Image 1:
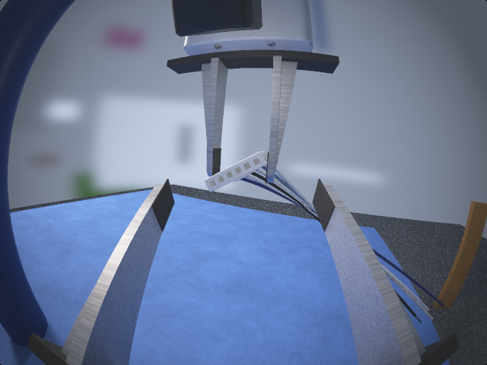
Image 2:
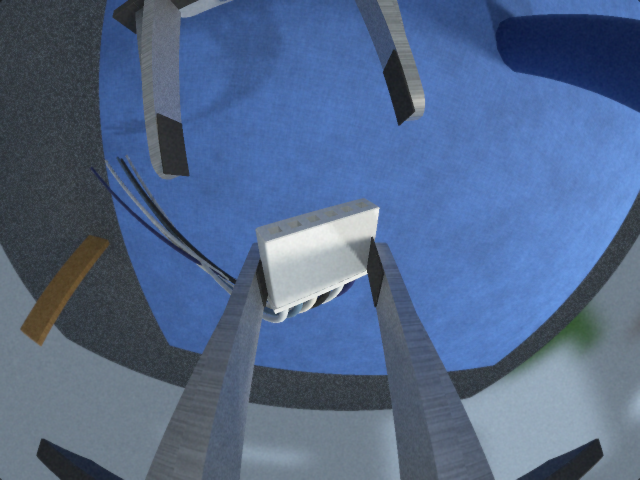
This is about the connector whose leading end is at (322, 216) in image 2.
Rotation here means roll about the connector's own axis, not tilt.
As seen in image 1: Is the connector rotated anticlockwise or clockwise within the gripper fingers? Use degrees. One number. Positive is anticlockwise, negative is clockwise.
30.8
